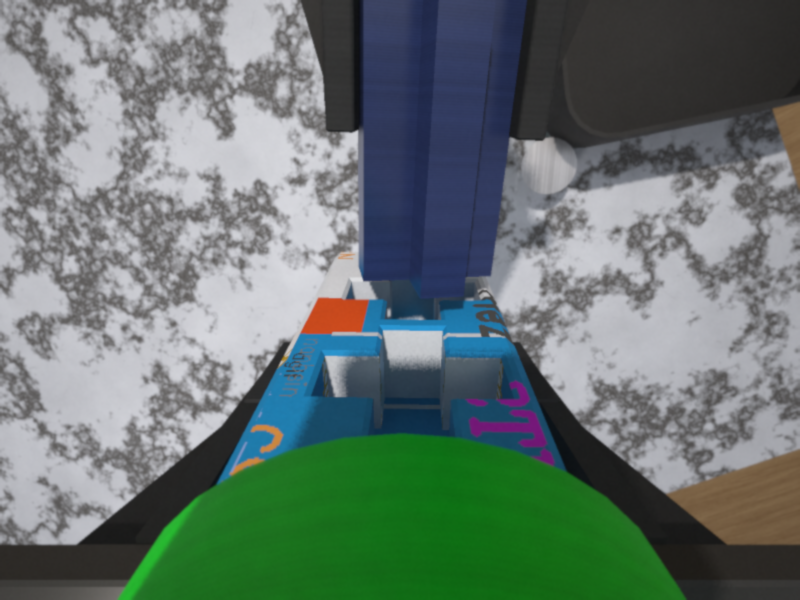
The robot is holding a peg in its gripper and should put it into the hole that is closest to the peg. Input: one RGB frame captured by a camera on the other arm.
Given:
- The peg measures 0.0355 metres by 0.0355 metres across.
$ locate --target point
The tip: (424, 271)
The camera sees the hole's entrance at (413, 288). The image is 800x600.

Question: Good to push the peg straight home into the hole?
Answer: Not yet. Tilt the peg's tail end 2° left, pivoting on its tip. Twist it 13° clockwise, as seen from its tail end. Shift the peg 0.0031 m left and 0.0070 m to the far side. Then slide it straight in.

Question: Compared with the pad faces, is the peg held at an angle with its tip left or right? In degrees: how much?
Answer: 0°

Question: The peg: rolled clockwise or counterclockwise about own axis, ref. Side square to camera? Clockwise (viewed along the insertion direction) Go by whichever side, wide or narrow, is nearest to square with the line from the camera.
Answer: Counterclockwise

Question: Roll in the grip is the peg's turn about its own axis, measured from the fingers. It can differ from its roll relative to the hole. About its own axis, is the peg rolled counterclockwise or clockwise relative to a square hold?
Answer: Counterclockwise

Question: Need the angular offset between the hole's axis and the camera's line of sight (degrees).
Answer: 67

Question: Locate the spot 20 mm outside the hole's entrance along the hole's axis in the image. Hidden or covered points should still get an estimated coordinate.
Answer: (413, 223)

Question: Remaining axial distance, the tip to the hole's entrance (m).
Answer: 0.0081 m

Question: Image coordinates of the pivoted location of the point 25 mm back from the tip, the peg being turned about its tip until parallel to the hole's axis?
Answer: (425, 179)

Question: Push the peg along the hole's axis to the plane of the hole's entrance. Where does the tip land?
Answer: (423, 297)

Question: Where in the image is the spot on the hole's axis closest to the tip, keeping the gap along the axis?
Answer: (413, 262)
